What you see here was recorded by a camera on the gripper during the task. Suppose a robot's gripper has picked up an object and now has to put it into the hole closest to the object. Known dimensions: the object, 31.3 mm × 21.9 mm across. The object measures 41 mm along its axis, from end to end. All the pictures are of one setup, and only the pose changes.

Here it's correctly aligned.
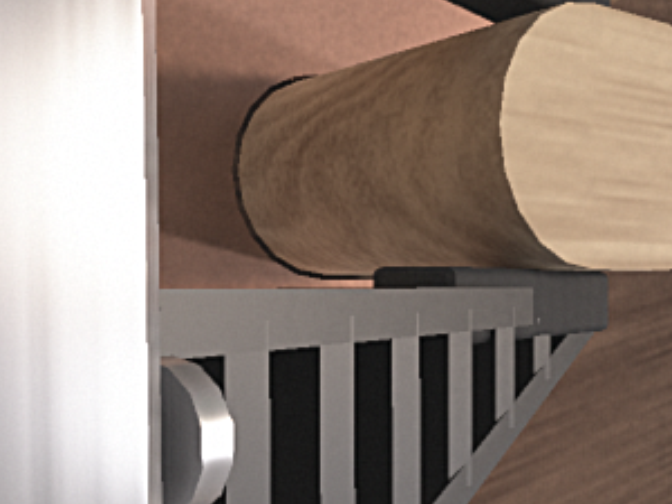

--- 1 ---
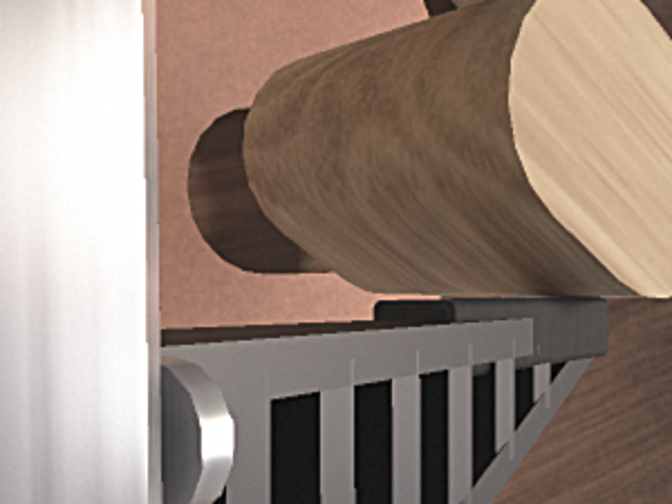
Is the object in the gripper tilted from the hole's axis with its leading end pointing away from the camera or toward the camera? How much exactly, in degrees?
0.4 degrees toward
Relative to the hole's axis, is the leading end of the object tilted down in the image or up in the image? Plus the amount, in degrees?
0.2 degrees up
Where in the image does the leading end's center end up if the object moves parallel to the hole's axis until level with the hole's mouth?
(247,195)
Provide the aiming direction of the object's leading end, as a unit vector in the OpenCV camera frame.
[-0.66, -0.03, 0.75]

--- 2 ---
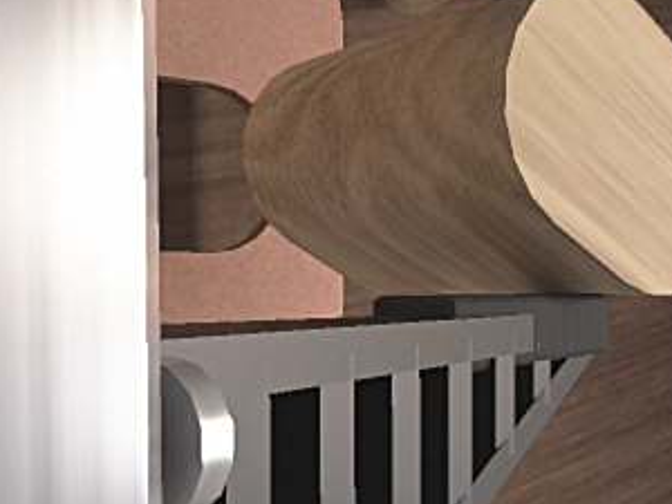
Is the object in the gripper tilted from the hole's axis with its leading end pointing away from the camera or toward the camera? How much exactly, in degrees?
0.0 degrees
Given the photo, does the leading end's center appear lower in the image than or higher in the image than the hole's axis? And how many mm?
5.6 mm lower
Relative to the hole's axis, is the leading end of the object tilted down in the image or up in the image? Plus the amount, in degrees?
0.0 degrees
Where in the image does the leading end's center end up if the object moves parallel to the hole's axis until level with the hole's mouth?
(235,197)
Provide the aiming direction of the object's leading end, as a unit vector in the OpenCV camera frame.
[-0.66, -0.03, 0.75]

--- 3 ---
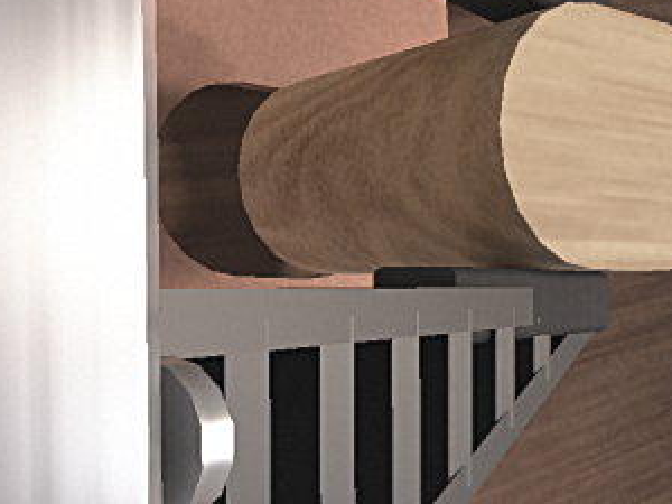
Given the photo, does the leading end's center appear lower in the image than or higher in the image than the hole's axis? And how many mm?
0.5 mm lower
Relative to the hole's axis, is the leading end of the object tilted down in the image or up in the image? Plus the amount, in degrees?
1.8 degrees down
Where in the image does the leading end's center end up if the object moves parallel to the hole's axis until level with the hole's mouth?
(305,185)
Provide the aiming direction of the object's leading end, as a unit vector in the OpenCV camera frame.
[-0.66, -0.03, 0.75]

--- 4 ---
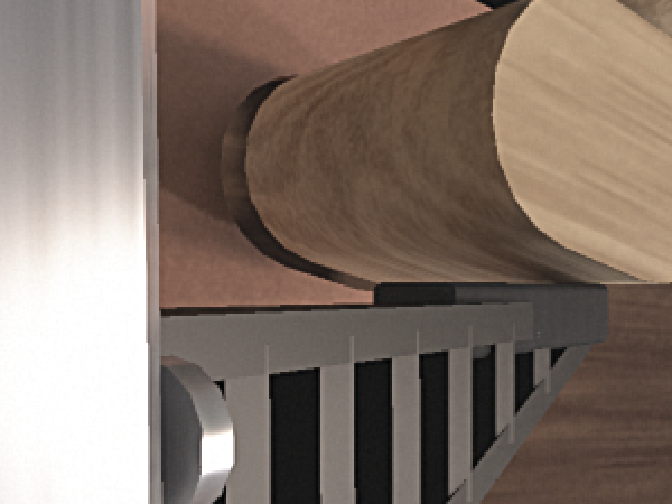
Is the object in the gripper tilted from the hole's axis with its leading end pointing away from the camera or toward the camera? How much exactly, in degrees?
0.2 degrees toward
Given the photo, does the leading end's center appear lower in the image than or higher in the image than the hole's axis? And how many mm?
0.0 mm
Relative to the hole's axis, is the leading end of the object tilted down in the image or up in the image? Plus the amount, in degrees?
0.3 degrees up
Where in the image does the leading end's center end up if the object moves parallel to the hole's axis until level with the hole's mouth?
(343,186)
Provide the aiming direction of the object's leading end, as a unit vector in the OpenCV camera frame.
[-0.63, -0.02, 0.78]
